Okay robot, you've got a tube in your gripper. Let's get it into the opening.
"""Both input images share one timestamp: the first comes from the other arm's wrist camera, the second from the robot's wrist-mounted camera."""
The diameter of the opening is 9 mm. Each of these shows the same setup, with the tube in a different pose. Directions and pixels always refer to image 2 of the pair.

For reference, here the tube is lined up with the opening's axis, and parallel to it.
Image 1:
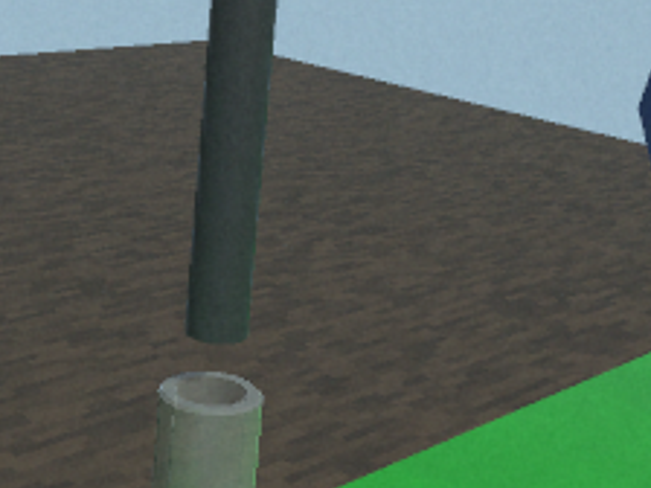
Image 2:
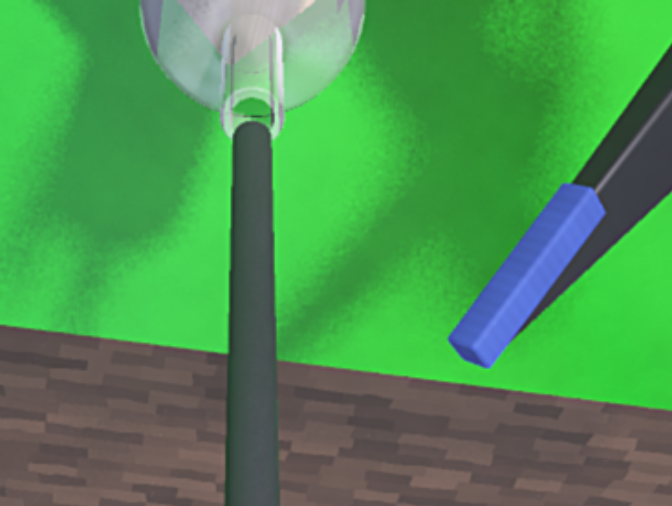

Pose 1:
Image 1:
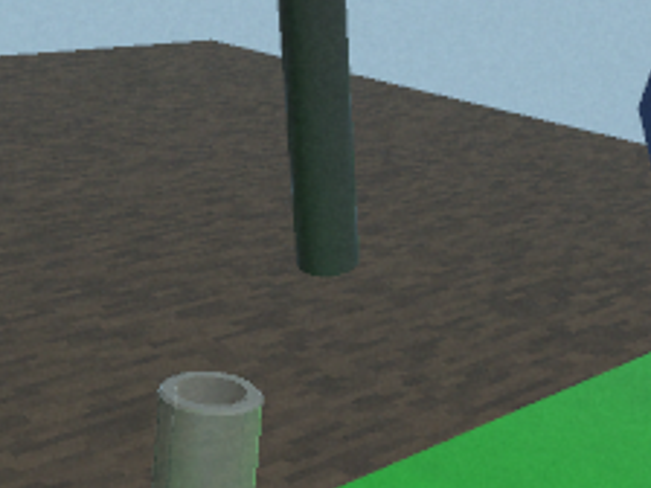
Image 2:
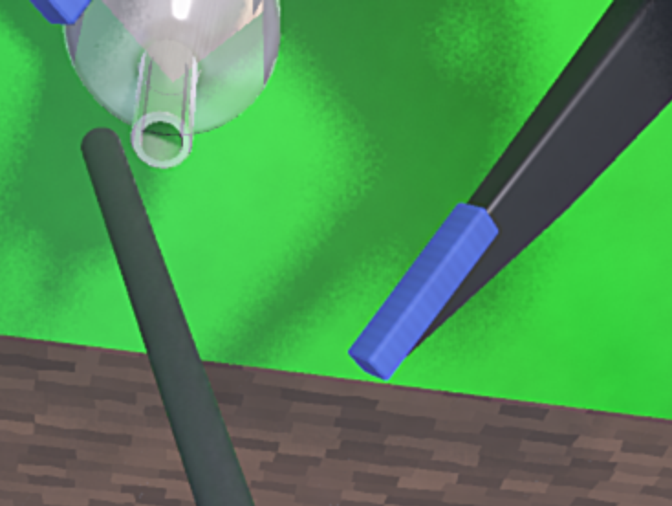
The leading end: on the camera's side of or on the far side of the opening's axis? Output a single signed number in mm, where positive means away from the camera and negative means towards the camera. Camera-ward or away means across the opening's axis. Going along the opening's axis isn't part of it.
-6.6
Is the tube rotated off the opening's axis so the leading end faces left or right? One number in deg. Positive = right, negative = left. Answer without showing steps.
-15
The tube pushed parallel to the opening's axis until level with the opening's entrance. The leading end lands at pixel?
(108, 101)
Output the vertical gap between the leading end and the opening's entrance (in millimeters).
16.9 mm
